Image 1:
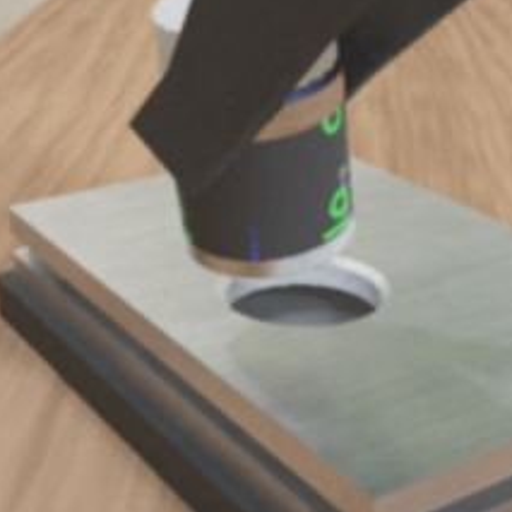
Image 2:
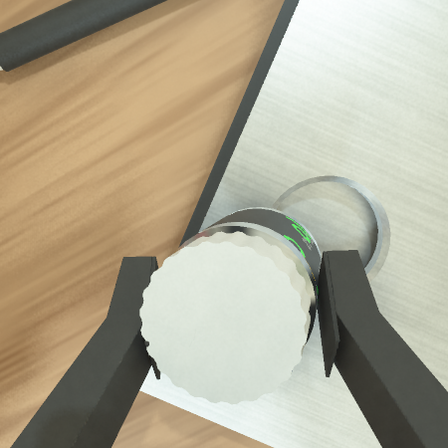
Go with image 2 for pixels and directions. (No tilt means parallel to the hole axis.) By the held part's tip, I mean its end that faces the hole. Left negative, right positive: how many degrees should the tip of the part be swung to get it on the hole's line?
-11°
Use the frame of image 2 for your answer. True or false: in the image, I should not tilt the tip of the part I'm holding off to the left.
False
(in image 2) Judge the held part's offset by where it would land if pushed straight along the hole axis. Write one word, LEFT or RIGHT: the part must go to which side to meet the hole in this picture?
RIGHT
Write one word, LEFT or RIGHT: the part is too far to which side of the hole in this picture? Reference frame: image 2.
LEFT
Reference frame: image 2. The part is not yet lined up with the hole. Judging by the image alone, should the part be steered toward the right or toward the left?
Toward the right
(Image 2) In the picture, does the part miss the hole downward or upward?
It misses downward in the picture.
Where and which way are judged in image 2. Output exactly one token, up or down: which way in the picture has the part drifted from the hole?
down
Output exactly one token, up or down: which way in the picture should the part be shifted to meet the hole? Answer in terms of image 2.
up
